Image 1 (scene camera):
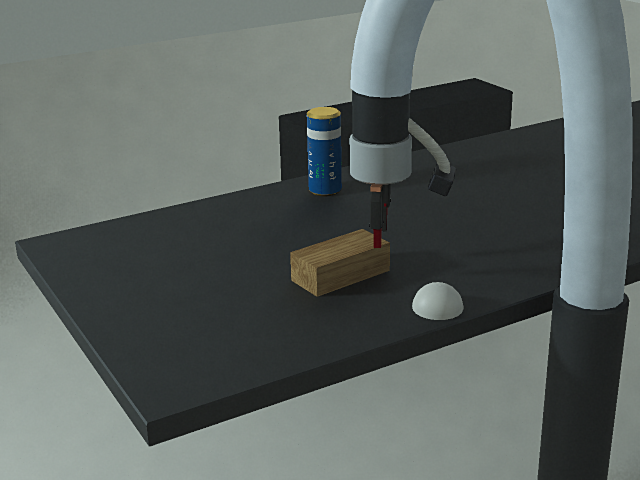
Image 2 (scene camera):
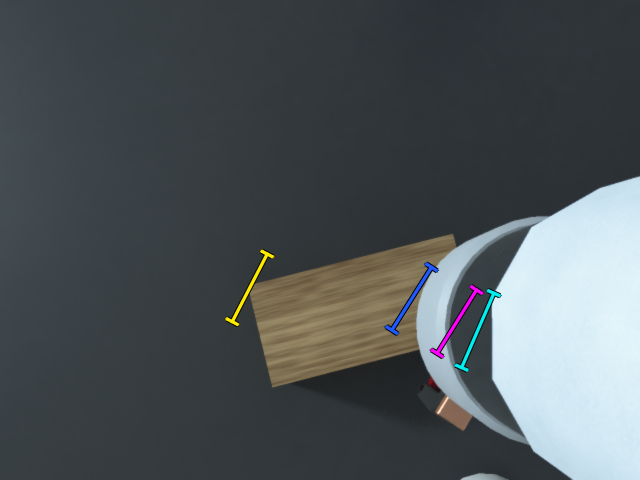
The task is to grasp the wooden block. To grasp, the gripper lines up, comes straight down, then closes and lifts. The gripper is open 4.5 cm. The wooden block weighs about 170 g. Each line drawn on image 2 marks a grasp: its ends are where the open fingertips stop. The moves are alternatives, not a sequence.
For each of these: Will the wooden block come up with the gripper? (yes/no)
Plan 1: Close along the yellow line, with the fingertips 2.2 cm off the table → no
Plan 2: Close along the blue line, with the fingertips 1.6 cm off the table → no
